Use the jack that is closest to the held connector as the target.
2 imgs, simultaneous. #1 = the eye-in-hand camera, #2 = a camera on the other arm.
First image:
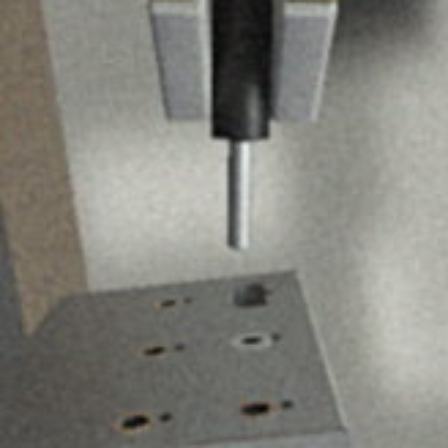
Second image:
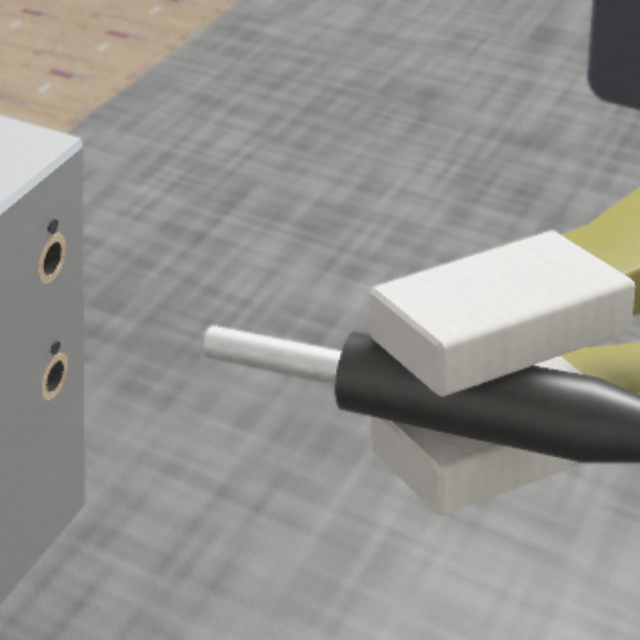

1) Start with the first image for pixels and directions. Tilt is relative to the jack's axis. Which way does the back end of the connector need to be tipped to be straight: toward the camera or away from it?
The back end needs to be tipped away from the camera.
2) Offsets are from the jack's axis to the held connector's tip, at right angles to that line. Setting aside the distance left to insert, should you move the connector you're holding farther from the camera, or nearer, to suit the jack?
Nearer
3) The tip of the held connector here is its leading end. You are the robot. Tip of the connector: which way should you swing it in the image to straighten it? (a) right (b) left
a
